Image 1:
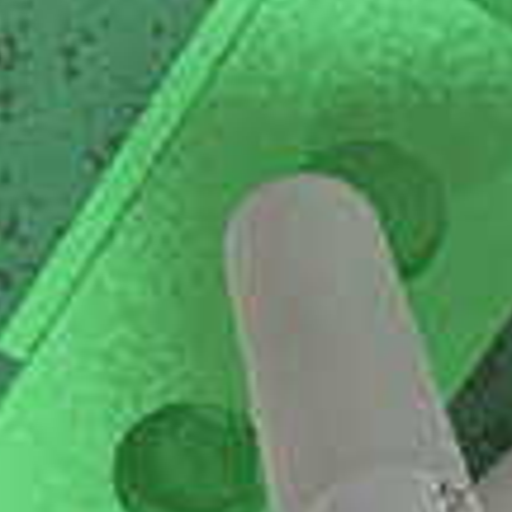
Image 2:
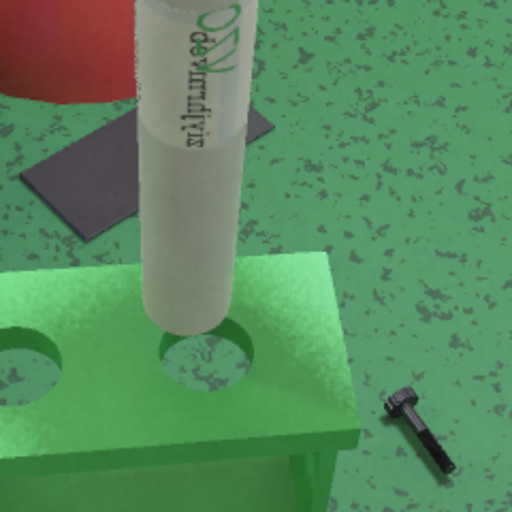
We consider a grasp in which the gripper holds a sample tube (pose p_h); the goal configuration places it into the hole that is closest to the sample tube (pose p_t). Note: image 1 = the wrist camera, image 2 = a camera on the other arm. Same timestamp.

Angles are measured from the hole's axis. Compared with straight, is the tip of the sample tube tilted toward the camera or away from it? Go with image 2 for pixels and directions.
The tip is tilted 9° away from the camera.
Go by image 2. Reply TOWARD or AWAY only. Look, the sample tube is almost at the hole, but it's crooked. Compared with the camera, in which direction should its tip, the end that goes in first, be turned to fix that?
TOWARD
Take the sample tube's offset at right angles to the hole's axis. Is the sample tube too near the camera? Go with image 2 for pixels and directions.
No
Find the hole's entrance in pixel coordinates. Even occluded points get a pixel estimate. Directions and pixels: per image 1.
(365, 217)
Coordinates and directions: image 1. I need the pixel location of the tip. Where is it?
(302, 242)
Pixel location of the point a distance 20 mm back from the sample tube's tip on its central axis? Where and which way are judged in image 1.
(328, 340)
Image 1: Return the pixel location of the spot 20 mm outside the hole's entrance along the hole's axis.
(368, 290)
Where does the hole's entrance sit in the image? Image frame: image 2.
(206, 351)
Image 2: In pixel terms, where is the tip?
(186, 299)
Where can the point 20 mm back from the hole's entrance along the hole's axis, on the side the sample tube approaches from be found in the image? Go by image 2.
(209, 276)
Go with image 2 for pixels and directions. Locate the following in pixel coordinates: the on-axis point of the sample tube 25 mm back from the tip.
(189, 218)
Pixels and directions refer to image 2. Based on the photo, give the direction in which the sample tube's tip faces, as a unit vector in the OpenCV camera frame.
[-0.07, 0.43, 0.90]
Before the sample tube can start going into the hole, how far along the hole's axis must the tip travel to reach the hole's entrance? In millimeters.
8 mm
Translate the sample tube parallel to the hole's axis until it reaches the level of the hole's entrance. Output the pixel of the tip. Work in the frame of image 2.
(186, 327)
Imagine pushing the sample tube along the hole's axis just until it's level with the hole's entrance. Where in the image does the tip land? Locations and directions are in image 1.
(303, 214)
